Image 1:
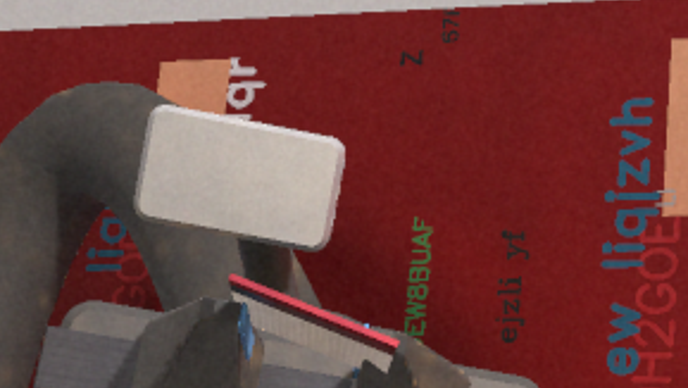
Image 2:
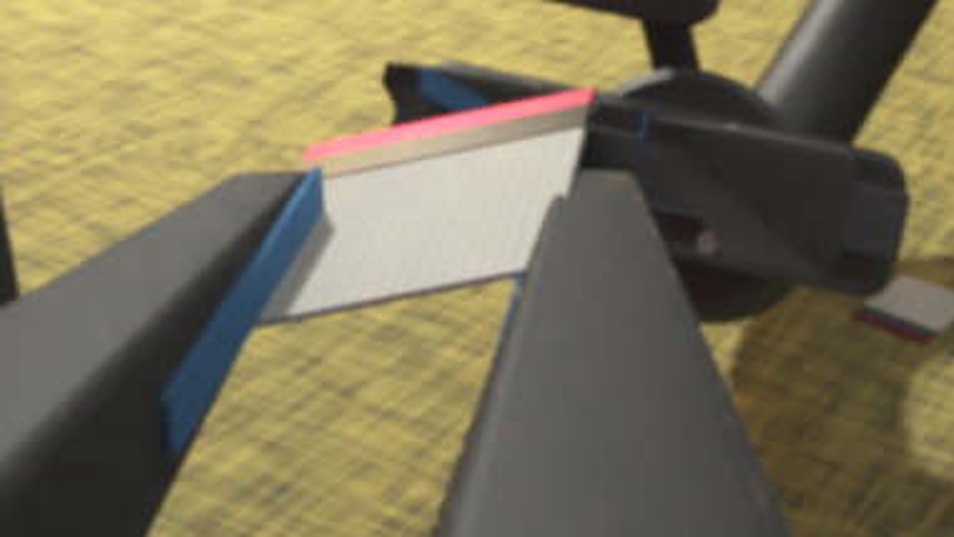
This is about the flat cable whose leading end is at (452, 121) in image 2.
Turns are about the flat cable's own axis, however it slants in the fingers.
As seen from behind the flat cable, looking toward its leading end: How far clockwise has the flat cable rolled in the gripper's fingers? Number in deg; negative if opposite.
-12
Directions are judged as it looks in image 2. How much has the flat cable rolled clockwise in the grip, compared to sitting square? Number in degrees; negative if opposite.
-12
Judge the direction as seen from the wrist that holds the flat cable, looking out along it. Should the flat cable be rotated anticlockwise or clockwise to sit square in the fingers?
clockwise
